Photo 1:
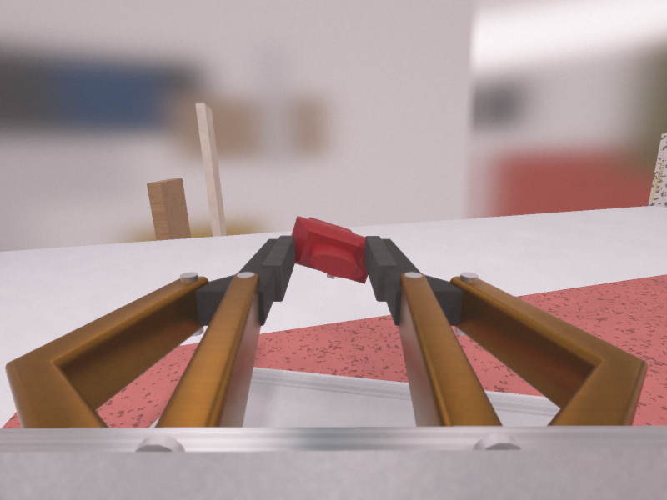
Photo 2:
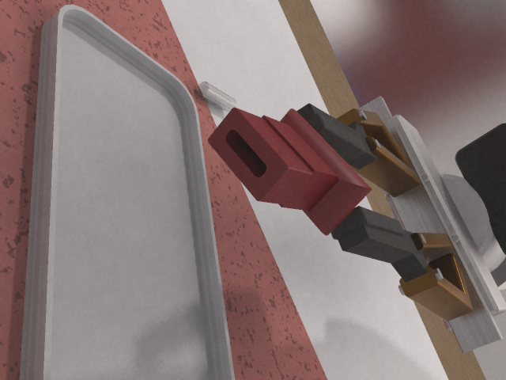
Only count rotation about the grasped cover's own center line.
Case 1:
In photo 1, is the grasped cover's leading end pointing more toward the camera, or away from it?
away
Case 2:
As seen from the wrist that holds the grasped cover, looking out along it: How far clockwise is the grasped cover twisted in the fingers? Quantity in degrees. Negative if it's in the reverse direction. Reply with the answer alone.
18
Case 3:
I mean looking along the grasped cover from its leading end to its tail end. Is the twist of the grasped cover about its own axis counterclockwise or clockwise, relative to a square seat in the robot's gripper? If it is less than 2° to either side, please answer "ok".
counterclockwise
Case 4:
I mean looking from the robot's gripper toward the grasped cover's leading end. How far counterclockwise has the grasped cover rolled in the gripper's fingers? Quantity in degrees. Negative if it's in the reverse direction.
-18
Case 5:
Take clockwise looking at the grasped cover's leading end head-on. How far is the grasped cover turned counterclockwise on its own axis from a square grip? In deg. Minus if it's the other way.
18
